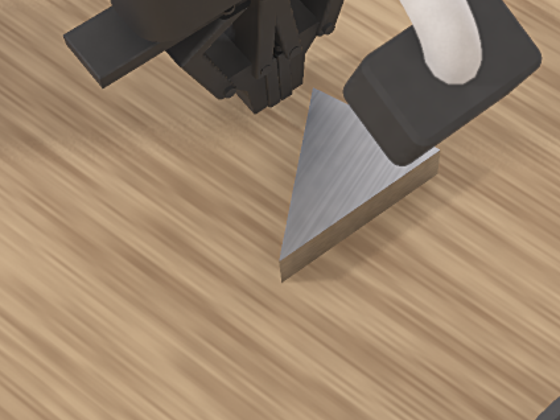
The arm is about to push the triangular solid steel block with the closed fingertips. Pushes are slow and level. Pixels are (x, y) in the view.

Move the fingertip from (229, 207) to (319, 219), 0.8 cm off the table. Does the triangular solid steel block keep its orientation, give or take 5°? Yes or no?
No
